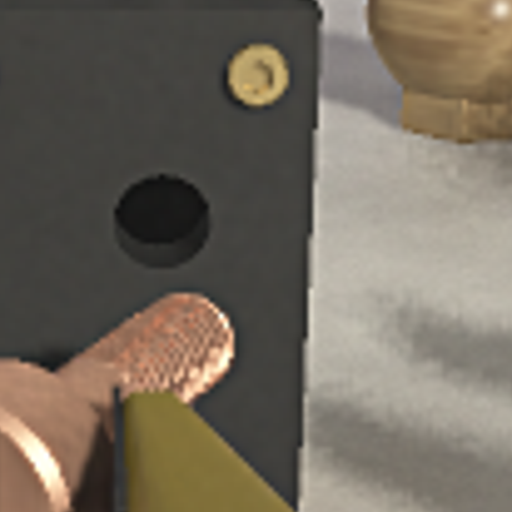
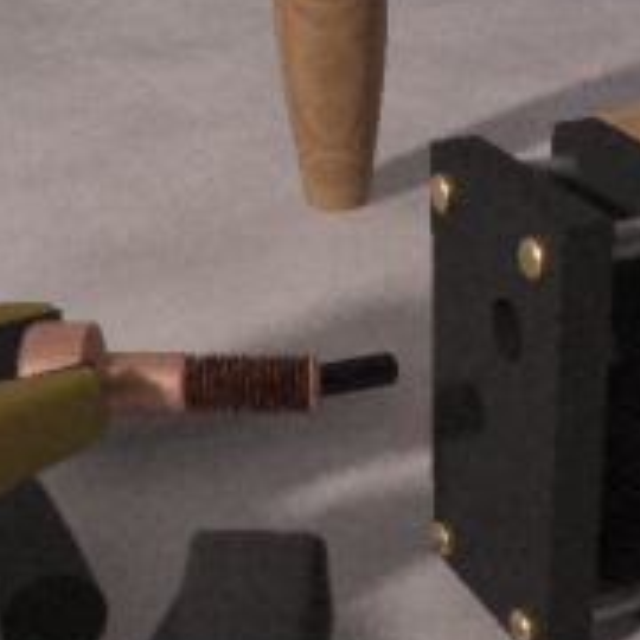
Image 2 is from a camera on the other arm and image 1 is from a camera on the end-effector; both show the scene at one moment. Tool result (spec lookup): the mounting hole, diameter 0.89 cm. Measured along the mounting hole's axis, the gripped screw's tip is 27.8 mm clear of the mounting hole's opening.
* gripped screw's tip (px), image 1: (190, 339)
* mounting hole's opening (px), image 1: (162, 222)
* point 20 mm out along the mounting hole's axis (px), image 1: (171, 293)
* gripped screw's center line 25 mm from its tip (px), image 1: (39, 451)
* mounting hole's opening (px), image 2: (506, 330)
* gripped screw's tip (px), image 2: (316, 384)
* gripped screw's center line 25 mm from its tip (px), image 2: (118, 382)
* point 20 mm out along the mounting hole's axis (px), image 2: (369, 360)
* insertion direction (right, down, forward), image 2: [0.88, -0.22, 0.41]
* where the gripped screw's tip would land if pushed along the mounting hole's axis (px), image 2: (511, 342)
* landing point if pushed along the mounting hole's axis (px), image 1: (174, 235)
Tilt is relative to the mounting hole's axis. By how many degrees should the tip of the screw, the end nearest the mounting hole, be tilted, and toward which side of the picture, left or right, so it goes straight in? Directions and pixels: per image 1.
27° to the left
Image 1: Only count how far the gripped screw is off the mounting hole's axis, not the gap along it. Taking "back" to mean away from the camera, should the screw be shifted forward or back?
forward
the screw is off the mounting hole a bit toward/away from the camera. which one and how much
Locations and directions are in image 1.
away, 1.3 mm
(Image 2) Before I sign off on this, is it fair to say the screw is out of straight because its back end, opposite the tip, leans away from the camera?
Yes
